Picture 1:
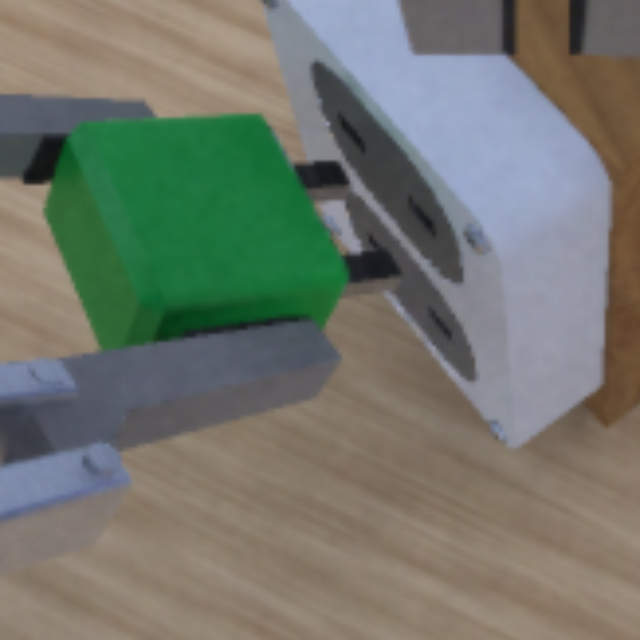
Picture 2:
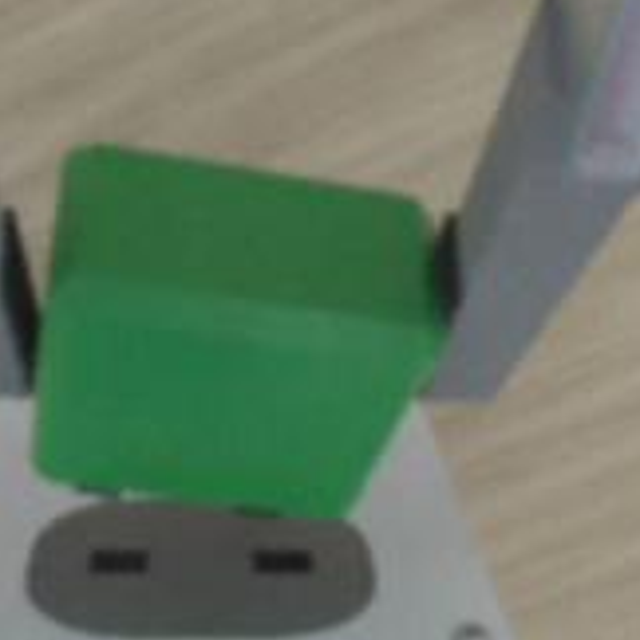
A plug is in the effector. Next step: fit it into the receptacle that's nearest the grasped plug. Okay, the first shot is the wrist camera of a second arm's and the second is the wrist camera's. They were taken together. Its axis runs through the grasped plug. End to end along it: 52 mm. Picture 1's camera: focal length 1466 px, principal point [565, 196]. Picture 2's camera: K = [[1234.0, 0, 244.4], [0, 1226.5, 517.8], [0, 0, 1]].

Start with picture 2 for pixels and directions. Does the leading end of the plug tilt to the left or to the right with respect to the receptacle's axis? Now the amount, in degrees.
left, 9.3°
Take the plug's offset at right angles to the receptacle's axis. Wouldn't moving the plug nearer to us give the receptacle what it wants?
Yes
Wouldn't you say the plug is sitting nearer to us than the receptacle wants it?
No
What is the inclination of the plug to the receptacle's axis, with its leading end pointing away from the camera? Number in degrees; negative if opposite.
31.0
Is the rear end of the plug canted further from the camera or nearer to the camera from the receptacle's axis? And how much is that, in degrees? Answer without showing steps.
nearer, 31.0°
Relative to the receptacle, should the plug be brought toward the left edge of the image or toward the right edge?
It should be brought toward the right edge.
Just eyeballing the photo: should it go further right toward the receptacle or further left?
It should go further right.
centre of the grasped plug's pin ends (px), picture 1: [368, 223]
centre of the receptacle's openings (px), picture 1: [386, 174]
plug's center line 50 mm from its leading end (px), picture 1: [101, 253]
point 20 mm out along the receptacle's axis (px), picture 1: [292, 234]
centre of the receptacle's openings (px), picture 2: [201, 561]
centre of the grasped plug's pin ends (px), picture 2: [177, 495]
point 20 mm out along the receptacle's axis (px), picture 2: [202, 427]
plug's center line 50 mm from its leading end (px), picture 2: [252, 246]
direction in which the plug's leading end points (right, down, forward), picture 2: [-0.20, 0.49, 0.85]
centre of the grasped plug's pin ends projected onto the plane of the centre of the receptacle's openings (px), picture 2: [177, 539]
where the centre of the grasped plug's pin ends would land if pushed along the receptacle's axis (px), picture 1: [399, 203]
